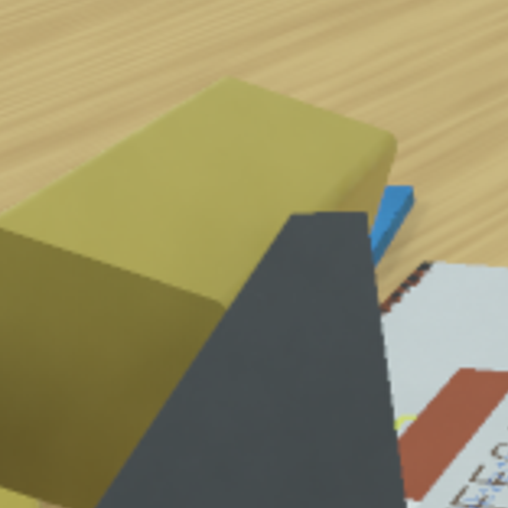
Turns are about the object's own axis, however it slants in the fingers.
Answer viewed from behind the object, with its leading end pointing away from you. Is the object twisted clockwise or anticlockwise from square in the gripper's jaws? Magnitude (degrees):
clockwise, 21°
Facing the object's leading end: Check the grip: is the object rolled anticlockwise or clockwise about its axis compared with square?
anticlockwise
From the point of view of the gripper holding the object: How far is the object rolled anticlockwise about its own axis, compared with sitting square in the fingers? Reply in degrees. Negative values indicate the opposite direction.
-21
